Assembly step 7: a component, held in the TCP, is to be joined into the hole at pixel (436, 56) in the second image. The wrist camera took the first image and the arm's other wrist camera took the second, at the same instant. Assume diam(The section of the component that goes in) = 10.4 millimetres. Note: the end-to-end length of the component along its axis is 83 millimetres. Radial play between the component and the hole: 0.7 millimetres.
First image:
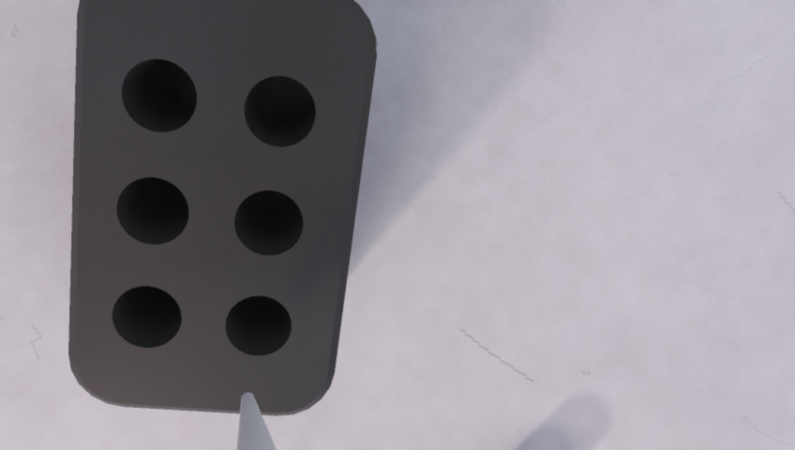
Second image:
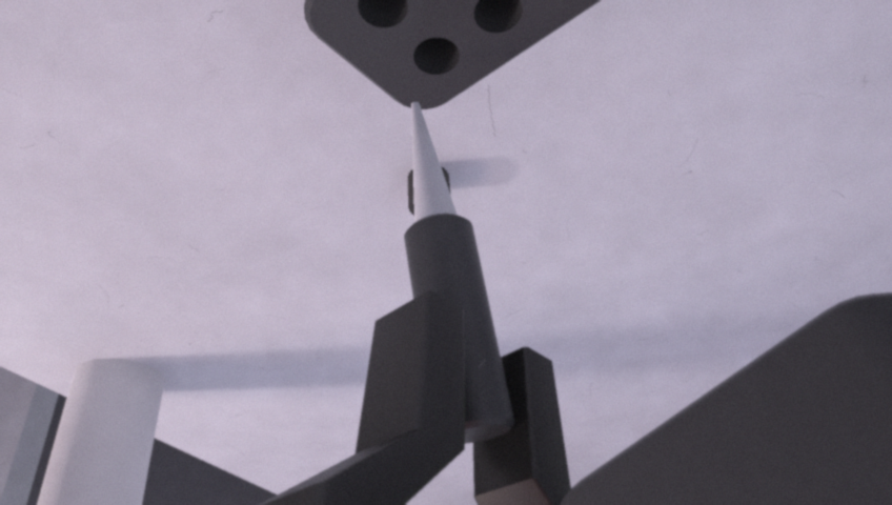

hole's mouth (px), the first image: (258, 326)
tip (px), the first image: (247, 397)
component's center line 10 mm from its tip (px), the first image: (252, 430)
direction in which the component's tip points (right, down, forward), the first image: [-0.28, -0.27, 0.92]
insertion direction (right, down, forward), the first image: [-0.13, -0.27, 0.96]
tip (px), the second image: (415, 104)
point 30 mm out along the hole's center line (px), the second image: (442, 142)
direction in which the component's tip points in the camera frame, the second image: [-0.17, -0.87, 0.46]
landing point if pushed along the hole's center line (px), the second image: (413, 71)
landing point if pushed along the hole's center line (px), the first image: (253, 363)
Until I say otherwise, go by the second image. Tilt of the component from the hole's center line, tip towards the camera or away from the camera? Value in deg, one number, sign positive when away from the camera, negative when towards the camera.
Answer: -7
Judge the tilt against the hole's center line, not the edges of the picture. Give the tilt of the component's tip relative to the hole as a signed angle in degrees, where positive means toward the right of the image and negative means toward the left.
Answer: -6°
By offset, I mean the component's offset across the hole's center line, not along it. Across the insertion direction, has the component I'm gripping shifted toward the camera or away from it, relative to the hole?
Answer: It has shifted away from the camera.
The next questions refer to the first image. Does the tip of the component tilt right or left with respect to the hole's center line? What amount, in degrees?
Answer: 9° left
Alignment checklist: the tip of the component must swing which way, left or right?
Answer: right
